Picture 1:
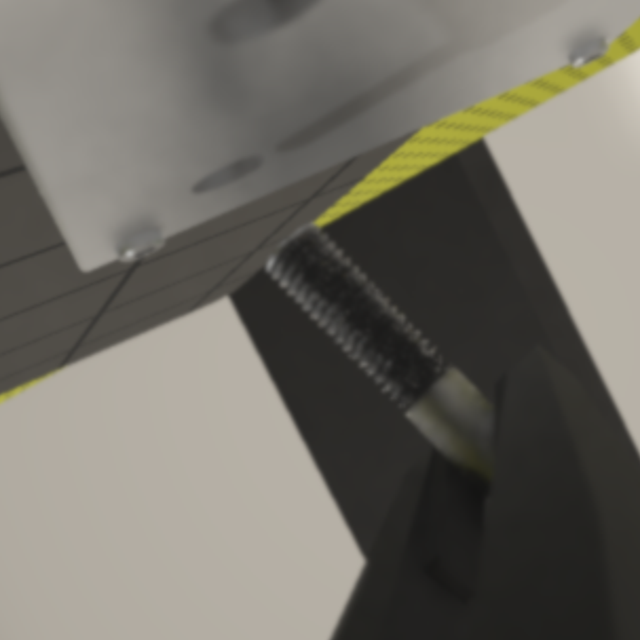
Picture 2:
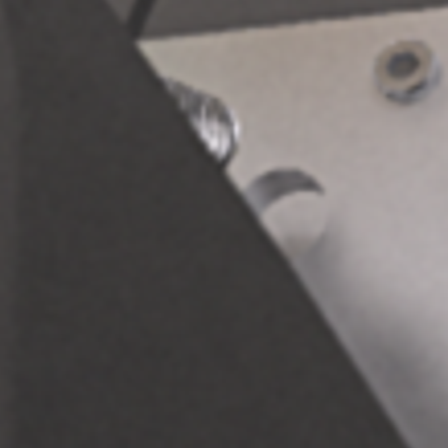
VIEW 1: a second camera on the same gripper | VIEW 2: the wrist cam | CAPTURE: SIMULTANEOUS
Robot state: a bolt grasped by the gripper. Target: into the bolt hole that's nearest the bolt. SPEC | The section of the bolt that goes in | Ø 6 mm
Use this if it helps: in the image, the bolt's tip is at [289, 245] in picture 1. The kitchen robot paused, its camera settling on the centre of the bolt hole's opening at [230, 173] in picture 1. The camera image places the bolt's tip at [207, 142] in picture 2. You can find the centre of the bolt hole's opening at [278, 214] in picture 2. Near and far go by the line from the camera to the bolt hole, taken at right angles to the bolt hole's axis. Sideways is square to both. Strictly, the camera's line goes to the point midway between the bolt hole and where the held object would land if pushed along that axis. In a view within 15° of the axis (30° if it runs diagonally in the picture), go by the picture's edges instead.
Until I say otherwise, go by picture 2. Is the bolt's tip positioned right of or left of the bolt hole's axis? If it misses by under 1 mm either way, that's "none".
none

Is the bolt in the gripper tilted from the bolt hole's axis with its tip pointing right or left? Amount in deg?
Right, 18°

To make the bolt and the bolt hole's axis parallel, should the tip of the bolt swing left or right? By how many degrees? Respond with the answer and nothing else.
Left, 18°

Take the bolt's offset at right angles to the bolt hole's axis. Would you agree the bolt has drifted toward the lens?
No

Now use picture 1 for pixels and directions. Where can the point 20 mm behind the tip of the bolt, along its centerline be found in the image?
[452, 413]

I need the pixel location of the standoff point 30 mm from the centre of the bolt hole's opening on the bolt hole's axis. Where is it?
[394, 493]

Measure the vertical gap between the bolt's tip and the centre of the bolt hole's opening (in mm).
7.2 mm

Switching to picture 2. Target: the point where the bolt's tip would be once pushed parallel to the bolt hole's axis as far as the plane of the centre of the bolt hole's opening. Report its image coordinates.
[253, 191]

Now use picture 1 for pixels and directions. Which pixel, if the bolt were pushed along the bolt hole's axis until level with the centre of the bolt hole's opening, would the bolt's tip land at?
[251, 170]
